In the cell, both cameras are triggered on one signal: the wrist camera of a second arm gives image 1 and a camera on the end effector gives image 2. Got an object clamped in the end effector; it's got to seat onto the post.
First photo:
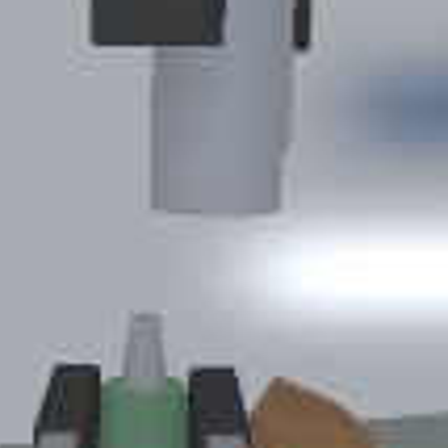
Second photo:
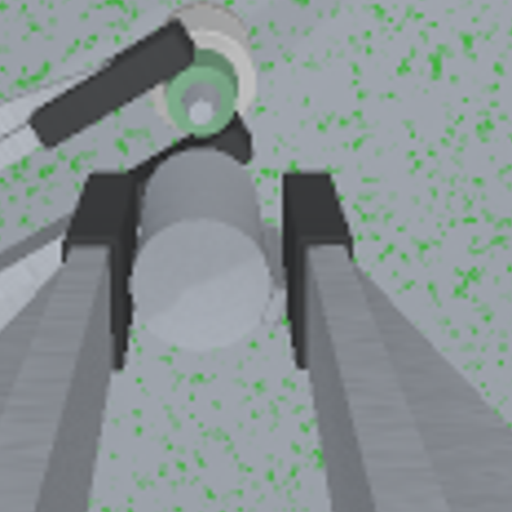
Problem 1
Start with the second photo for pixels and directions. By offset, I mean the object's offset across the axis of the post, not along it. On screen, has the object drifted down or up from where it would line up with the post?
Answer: Down

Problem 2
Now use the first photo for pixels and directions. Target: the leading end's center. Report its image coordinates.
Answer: [215, 209]

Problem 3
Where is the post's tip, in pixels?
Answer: [144, 315]

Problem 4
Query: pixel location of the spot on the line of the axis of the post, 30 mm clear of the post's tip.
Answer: [147, 67]

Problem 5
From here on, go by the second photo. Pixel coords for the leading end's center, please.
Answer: [201, 203]

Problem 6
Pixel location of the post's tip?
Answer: [201, 113]

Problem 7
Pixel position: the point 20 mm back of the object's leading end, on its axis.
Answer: [201, 250]

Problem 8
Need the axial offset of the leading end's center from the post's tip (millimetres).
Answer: 13.7 mm

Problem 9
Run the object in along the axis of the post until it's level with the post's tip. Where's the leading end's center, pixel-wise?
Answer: [201, 177]

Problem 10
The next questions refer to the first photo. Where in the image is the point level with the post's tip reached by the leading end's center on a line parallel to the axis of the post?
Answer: [213, 324]

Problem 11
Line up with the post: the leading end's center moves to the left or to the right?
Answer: left
